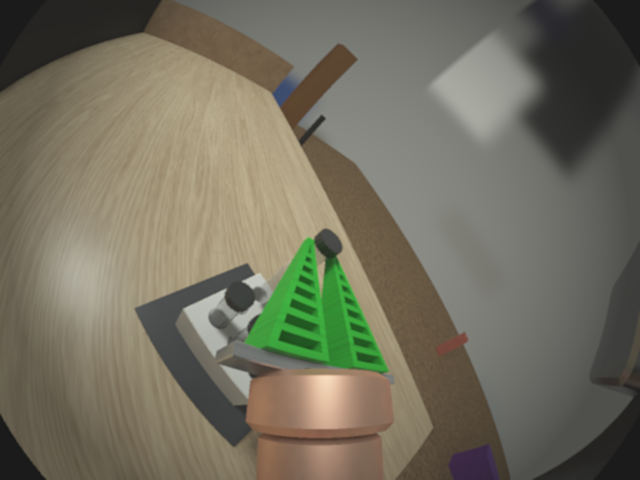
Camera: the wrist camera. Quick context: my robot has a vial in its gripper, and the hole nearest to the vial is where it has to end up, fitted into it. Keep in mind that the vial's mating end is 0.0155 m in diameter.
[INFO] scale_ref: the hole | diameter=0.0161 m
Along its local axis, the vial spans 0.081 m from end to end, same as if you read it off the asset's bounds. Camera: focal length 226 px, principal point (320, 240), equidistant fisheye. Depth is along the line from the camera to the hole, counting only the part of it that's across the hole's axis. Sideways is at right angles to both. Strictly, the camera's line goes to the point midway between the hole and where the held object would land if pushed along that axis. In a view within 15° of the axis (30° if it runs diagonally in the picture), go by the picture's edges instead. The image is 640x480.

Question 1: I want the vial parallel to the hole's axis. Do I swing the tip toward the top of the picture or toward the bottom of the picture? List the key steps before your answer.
Tip at (268, 291)
50 mm back along its center line: (303, 263)
If it were straight, that would be at (303, 260)
The difference has a component of 2.4 px toward the bottom of the picture
At about 1.38 px/mm, that's 2.4 / 1.38 = 1.7 mm
Its tail end leans asin(1.7 / 50) = 2° that way, so its tip points toward the top of the picture
=> Down

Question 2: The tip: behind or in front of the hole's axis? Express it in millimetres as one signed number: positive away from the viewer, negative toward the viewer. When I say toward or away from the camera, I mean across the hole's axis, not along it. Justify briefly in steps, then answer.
Tip at (268, 291), hole at (260, 294)
Gap along the axis ≈ 14.9 mm
Pushed straight in, it lands at (260, 298)
Its miss has a component of 2.9 px toward the viewer
Scale that way ≈ 0.81 px/mm
Offset = 2.9 / 0.81 = 3.6 mm
=> -3.6

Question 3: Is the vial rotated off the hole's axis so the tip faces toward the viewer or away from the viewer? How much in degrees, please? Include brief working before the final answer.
If it were straight, the vial would be seen about 43° from end-on
It's seen about 40° from end-on
Its tail end leans 43 - 40 = 3° toward the viewer, so its tip points away from the viewer
=> Away, 3 degrees
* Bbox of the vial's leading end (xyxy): [261, 283, 275, 298]
